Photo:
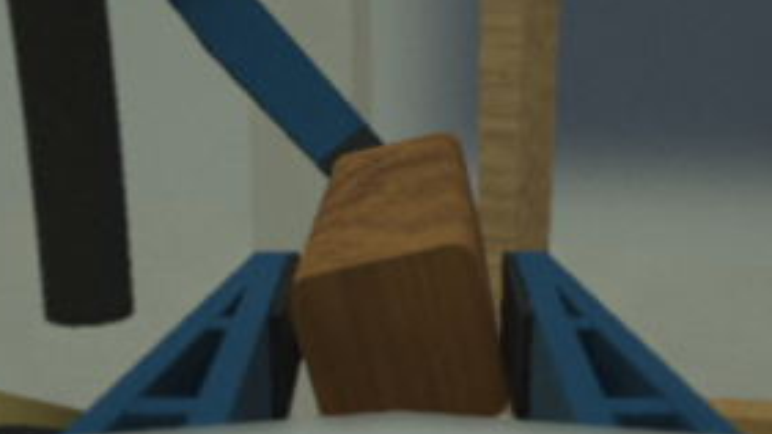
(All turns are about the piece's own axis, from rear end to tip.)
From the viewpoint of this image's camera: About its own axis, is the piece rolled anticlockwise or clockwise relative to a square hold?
Anticlockwise
